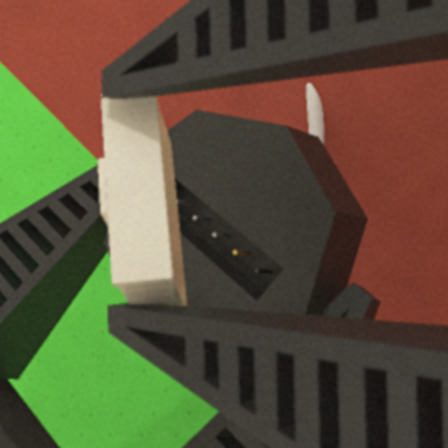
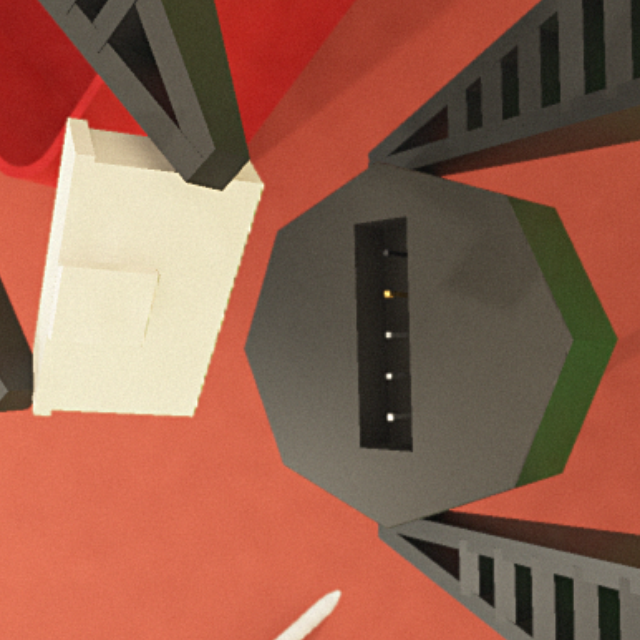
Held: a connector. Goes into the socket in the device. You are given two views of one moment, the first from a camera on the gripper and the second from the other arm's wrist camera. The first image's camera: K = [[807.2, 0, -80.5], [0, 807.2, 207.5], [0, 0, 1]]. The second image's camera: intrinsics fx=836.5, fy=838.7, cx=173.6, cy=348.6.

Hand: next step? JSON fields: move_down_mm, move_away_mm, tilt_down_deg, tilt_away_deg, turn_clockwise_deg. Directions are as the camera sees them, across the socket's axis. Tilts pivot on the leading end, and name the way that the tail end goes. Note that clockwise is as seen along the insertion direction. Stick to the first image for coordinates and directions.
{"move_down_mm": -0.2, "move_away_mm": 6.4, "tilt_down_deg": 21, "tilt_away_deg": 20, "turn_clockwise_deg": -39}

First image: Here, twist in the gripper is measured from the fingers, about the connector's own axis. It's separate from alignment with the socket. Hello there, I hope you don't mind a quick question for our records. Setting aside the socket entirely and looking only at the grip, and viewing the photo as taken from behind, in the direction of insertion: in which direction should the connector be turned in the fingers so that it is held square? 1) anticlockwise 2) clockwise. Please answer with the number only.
2

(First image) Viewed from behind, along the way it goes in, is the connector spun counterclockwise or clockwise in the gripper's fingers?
counterclockwise

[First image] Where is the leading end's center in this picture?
(154, 227)

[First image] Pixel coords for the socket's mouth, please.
(210, 234)

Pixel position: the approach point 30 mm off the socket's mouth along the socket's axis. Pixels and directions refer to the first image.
(129, 223)

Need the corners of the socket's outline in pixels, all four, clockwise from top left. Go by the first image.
(169, 173), (284, 268), (256, 301), (147, 204)

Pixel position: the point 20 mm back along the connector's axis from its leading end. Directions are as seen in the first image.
(134, 180)

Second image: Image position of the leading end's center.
(218, 291)

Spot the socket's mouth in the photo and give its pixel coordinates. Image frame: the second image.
(382, 335)

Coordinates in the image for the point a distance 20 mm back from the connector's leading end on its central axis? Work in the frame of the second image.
(54, 276)

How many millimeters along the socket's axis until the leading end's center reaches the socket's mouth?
31.4 mm

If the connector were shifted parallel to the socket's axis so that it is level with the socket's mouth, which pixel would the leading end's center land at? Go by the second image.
(362, 297)

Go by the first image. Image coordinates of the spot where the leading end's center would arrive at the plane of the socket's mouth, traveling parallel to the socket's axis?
(239, 238)

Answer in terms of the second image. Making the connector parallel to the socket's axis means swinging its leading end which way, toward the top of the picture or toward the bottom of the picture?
up

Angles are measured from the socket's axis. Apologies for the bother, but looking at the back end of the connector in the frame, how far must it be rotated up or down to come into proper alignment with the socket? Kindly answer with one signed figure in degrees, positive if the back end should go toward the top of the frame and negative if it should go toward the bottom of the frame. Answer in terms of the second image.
-3°
